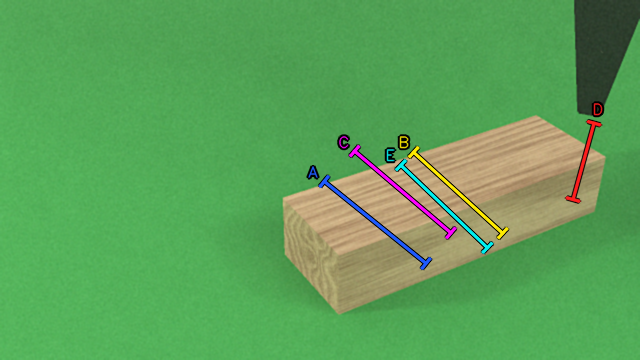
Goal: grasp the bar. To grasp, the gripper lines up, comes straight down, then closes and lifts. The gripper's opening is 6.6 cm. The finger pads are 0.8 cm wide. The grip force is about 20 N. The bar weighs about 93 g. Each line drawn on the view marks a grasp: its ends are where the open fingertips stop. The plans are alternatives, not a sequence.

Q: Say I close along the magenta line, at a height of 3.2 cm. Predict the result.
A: The fingers miss it, and close on air.

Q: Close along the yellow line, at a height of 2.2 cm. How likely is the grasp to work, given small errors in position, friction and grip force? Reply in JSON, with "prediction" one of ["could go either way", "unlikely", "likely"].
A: {"prediction": "likely"}

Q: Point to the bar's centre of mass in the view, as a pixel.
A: [447, 205]
